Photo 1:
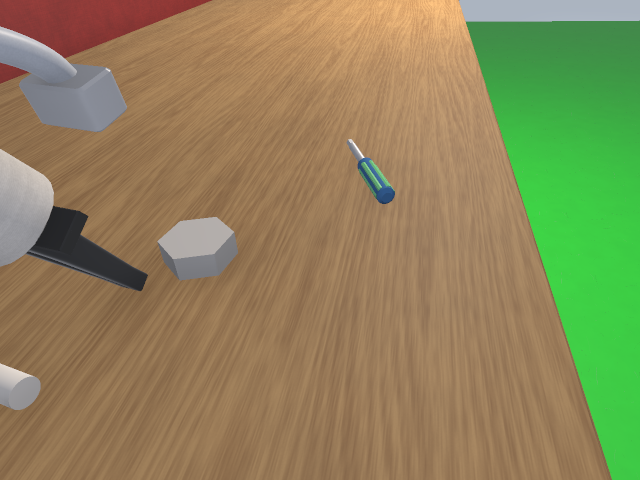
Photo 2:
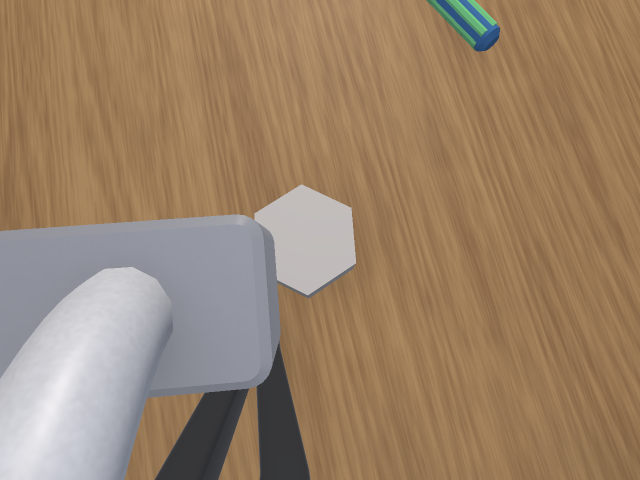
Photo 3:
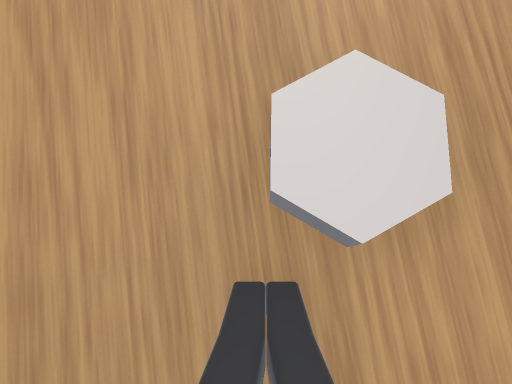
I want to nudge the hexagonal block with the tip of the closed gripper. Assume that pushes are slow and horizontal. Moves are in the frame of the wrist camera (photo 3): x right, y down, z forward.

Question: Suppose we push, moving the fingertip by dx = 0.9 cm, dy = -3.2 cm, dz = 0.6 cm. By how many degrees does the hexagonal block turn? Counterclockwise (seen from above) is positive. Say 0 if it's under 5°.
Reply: -12
